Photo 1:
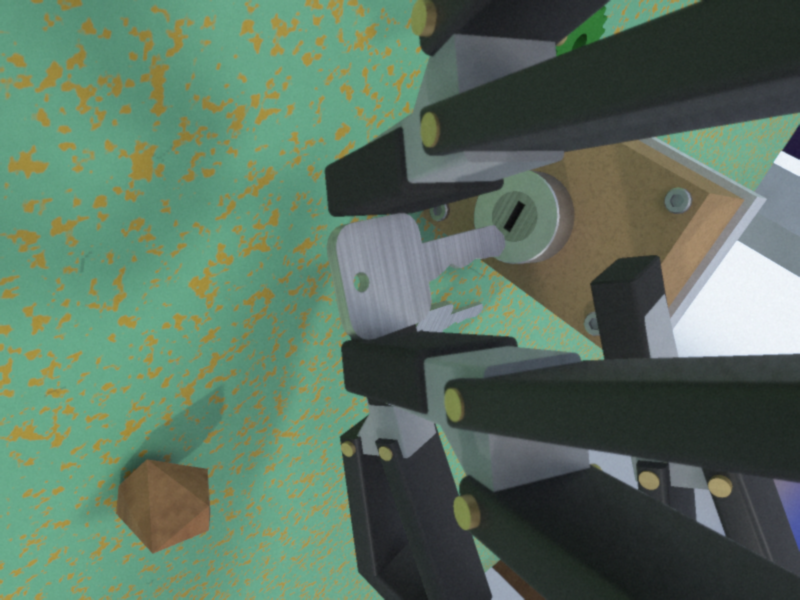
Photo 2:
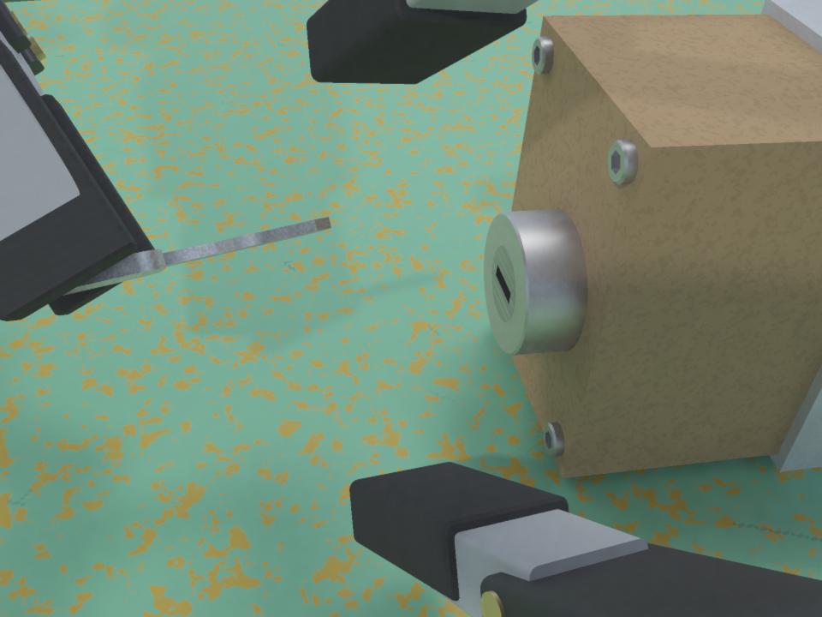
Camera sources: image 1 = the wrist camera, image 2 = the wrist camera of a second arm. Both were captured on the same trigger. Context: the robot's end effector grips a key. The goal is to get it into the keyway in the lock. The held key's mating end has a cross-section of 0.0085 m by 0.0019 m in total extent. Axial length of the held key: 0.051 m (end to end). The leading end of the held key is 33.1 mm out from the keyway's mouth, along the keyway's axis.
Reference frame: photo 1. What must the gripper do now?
Swing the key's tail end 9° up in the image and 9° closer to the camera, pivoting on its tip. Turn it 38° clockwise, as seen from its tail end. Shift the key 6.4 mm up in the image and 13.4 mm farther from the camera. Then guide it straight in.
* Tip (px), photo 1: [501, 241]
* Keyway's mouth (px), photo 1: [514, 216]
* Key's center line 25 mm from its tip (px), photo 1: [431, 261]
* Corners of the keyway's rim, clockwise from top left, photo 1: [518, 200], [525, 204], [509, 232], [502, 227]
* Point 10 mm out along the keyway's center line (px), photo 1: [497, 216]
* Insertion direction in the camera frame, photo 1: [0.58, -0.08, 0.81]
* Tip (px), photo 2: [328, 223]
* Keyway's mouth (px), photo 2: [503, 284]
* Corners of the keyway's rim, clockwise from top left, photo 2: [497, 263], [511, 293], [509, 304], [495, 275]
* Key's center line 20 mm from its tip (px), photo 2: [213, 249]
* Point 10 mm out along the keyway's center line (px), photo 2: [451, 287]
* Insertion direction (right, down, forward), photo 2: [0.98, -0.07, 0.19]
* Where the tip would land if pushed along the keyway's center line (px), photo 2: [512, 213]
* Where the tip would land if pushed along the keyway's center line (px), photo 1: [557, 239]

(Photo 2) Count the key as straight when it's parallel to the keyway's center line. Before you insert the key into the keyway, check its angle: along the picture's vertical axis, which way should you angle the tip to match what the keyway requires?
Down

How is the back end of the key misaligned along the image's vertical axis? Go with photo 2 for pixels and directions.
Tilted down
